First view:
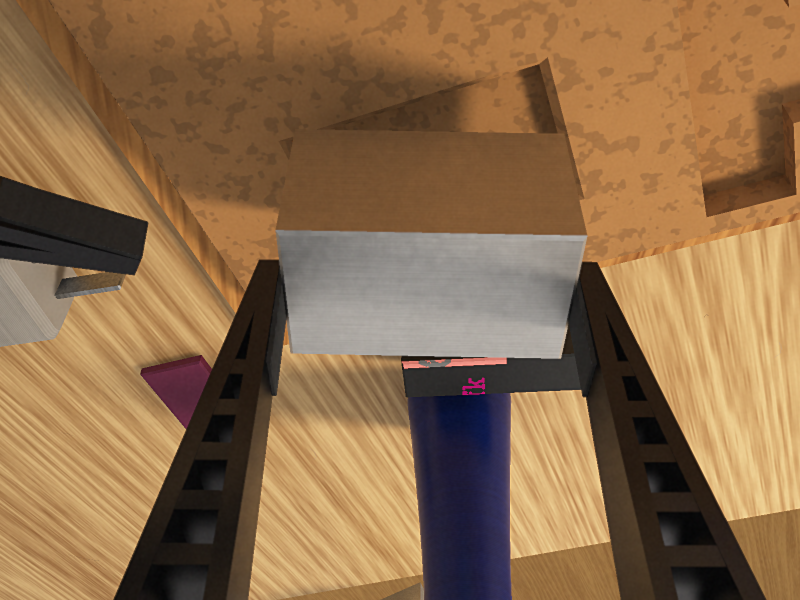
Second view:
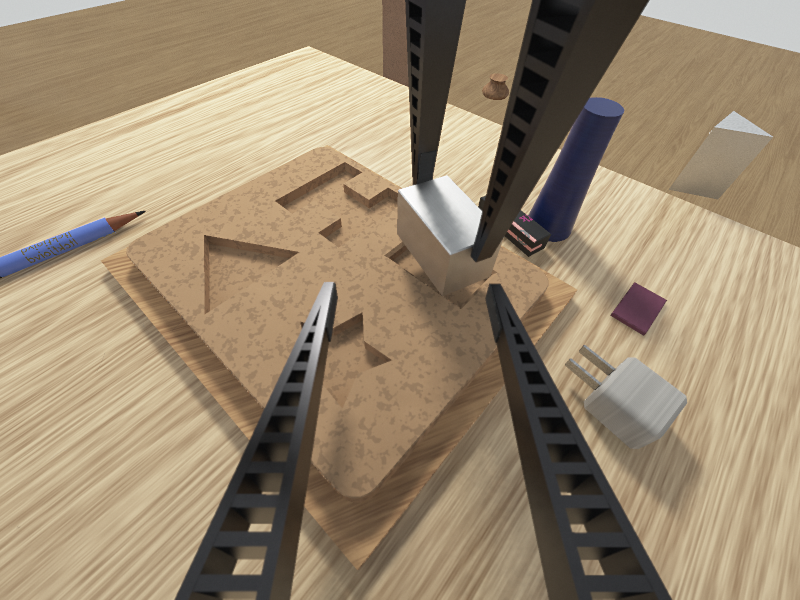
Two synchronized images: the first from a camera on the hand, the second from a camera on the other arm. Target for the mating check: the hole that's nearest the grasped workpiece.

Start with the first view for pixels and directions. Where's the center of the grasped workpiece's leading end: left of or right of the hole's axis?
Left
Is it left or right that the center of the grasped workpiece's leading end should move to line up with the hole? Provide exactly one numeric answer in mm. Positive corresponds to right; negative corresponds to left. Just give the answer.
2
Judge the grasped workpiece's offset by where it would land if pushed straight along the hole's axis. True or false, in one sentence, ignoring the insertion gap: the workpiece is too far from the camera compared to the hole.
False, it is not too far from the camera.
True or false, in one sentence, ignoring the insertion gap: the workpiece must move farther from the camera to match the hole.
True, it must move farther from the camera.
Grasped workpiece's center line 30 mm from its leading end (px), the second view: (448, 214)
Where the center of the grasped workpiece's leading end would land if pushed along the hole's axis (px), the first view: (426, 164)
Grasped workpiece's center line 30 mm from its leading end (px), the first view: (428, 292)
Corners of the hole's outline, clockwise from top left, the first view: (290, 146), (540, 68), (573, 194), (349, 254)
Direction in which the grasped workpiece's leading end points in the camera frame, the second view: [-0.02, 0.60, 0.80]
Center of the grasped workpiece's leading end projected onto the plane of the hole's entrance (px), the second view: (439, 267)
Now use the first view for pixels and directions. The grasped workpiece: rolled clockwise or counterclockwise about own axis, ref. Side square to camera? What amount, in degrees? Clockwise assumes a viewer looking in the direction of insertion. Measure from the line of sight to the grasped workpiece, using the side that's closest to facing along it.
Clockwise, 2 degrees
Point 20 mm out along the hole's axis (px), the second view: (444, 239)
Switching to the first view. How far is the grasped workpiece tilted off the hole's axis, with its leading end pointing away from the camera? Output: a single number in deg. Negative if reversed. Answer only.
0
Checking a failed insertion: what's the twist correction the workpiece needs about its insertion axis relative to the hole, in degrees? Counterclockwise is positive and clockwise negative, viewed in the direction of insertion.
21°
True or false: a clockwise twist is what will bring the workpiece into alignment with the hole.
False
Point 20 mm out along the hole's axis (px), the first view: (436, 228)
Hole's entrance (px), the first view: (435, 170)
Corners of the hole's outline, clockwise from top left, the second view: (388, 255), (422, 229), (492, 272), (460, 305)
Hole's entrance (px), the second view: (439, 264)
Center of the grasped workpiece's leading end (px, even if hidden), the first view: (427, 193)
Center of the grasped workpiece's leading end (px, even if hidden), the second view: (441, 255)
